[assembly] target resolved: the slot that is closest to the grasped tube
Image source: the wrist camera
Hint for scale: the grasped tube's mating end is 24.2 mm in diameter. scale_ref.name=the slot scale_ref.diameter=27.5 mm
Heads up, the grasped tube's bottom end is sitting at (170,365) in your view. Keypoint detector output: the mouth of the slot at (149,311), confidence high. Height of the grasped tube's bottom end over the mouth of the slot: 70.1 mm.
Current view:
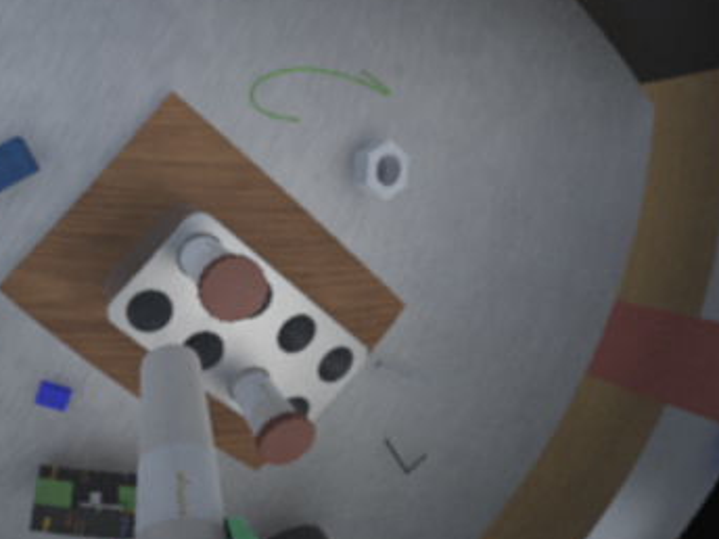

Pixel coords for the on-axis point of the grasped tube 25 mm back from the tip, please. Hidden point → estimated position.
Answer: (173,402)

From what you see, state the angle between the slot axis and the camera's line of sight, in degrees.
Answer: 22

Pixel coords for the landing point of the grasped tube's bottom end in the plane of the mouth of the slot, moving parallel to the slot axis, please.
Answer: (151,310)

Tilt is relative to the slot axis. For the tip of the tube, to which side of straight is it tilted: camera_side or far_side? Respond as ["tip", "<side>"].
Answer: ["tip", "camera_side"]

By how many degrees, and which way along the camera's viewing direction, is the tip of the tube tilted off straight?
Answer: 7° toward the camera

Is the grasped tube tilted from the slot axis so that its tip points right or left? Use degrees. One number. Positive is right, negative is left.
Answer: 8

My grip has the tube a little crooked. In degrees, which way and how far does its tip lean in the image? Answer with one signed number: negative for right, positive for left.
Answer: -8°
